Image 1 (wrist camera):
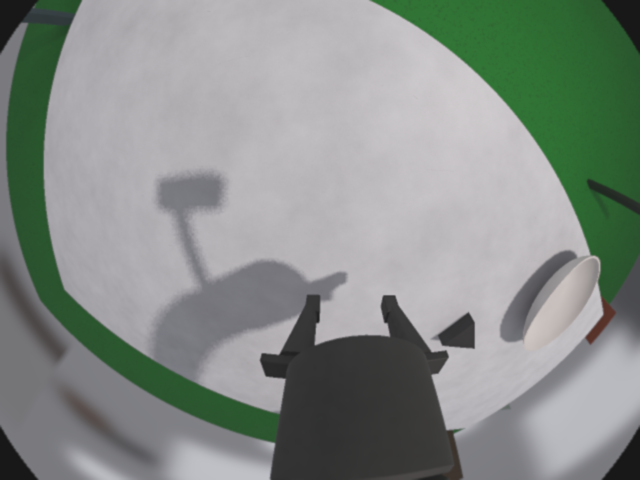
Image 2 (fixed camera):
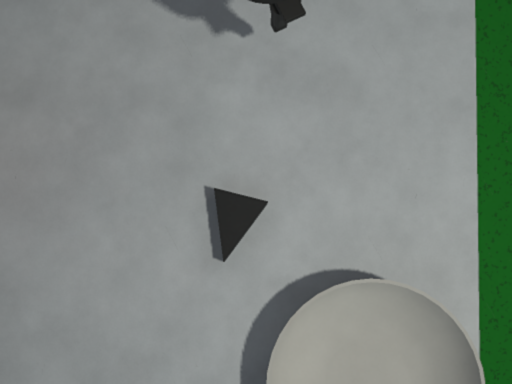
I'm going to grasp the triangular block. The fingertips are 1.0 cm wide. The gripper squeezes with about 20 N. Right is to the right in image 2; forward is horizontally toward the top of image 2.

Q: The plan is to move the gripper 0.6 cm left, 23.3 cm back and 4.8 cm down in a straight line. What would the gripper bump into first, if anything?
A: The triangular block
